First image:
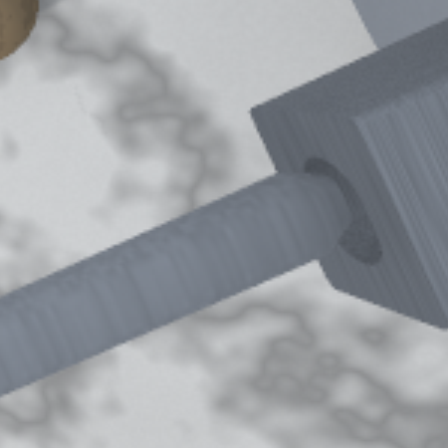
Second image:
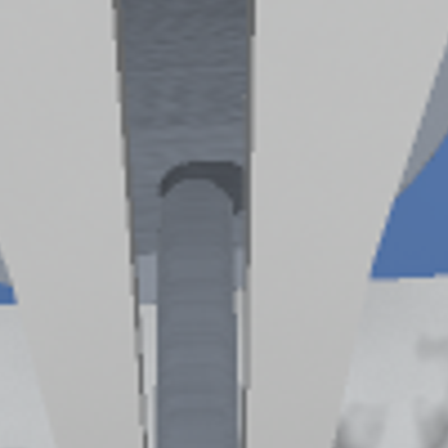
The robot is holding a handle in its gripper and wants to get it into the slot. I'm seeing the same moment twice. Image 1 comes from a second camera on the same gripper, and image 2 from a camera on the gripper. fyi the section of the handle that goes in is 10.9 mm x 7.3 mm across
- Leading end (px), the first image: (333,199)
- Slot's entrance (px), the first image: (341,210)
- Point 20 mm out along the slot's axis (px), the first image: (171,284)
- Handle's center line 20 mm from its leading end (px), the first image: (166,273)
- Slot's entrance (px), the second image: (206,190)
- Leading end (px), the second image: (195,192)
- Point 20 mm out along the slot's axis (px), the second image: (209,282)
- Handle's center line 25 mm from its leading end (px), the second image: (196,302)
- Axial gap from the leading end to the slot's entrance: 0.3 mm
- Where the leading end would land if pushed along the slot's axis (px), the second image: (195,191)
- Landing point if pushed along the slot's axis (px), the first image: (336,198)

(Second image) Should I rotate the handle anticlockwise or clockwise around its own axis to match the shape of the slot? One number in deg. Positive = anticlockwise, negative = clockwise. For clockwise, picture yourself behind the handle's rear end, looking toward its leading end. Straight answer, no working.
3

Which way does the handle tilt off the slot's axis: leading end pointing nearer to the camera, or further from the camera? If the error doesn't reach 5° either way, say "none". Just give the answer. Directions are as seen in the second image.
none

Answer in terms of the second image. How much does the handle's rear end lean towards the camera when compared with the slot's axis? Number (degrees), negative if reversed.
2

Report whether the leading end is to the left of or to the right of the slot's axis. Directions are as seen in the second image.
Left

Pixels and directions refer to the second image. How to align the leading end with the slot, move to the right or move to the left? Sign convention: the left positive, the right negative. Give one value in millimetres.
-1.6
